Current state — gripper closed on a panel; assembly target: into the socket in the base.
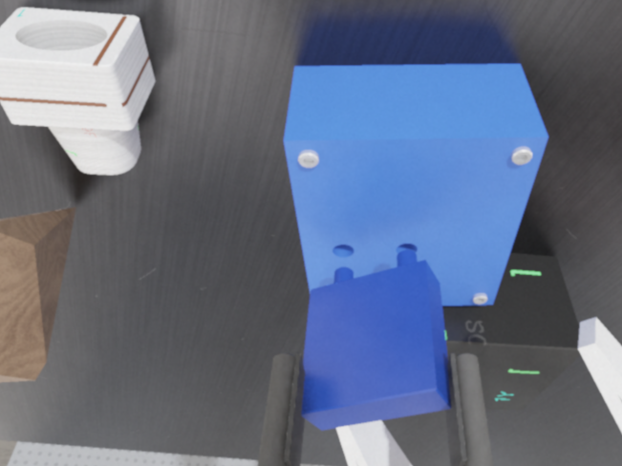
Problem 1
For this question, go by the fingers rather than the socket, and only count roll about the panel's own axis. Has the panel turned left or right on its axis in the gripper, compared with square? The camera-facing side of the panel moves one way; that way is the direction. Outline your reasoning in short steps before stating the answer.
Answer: Across its tip, its midline runs from x=335, y=273 to x=415, y=252
Square in the fingers, that would run from x=331, y=263 to x=418, y=263
So it's rolled about 24° left
So: Left

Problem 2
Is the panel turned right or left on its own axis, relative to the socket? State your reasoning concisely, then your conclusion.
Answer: Across its tip, its midline runs from x=335, y=273 to x=415, y=252
Matched to the socket, that would run from x=331, y=263 to x=418, y=263
So it's rolled about 24° left
So: Left

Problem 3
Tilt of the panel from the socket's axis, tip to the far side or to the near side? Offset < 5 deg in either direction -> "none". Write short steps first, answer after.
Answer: If it were straight, the panel would be seen about 55° from end-on
It's seen about 53° from end-on
Its tail end leans 55 - 53 = 2° to the near side, so its tip points to the far side
So: none

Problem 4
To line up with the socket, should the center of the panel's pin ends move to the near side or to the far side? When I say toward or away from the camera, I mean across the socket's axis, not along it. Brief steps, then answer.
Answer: Tip at x=374, y=263, socket at x=375, y=250
Gap along the axis ≈ 9.4 mm
Pushed straight in, it lands at x=374, y=237
Its miss has a component of 13.4 px to the near side
Scale that way ≈ 2.01 px/mm
Offset = 13.4 / 2.01 = 6.7 mm
So: Far side

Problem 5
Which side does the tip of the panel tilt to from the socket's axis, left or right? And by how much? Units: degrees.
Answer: Right, 1 deg

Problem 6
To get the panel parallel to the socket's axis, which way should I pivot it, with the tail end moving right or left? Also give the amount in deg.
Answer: Right, 1 deg

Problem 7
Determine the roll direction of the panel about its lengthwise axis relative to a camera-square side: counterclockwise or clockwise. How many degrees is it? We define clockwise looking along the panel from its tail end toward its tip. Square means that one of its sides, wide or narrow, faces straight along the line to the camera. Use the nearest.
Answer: Counterclockwise, 24 deg

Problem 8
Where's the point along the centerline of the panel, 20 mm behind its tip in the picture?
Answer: x=374, y=326

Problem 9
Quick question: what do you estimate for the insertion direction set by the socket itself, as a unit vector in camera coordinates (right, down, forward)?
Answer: [-0.02, -0.74, 0.68]

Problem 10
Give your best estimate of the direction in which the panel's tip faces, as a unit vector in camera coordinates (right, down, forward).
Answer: [0.00, -0.72, 0.70]

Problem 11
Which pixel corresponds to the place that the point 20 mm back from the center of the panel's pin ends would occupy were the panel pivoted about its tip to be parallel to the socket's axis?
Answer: x=376, y=327
